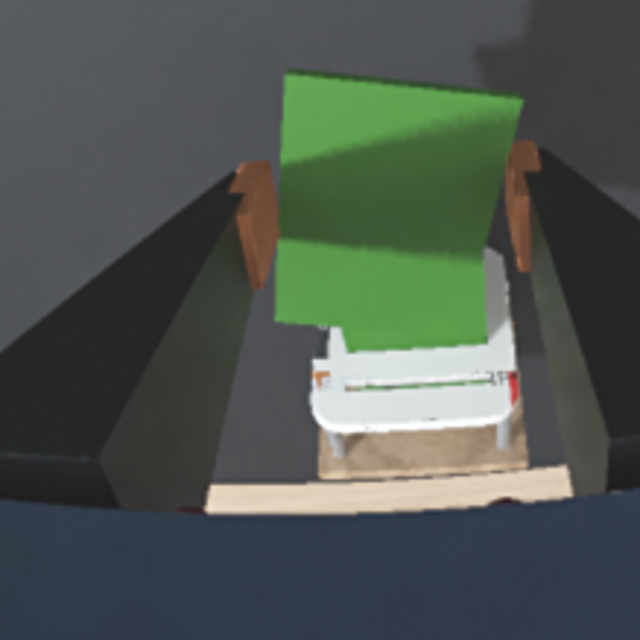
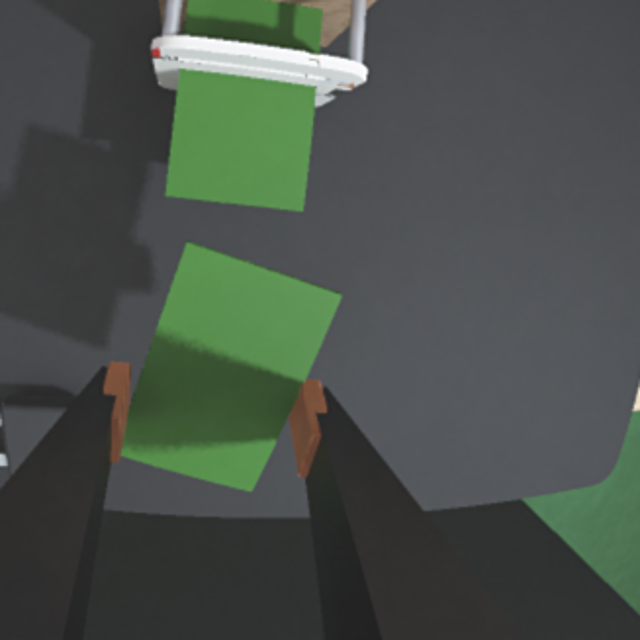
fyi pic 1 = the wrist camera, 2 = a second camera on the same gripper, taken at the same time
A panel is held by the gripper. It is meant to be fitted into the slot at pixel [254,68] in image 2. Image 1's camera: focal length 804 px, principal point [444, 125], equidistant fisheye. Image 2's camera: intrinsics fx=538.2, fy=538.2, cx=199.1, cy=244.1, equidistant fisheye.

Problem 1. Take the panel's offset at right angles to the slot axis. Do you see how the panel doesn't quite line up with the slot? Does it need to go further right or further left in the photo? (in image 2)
It needs to go further left.
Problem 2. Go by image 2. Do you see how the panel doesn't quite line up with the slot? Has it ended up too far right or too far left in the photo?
It's ended up too far right.
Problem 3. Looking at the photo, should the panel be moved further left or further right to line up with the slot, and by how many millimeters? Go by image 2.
Further left, 10 mm
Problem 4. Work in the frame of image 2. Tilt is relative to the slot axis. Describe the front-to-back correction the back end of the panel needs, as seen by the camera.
Leaning toward the camera
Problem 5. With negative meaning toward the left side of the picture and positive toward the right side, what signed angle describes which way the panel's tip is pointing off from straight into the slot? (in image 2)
+13°
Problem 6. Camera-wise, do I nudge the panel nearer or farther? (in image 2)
farther
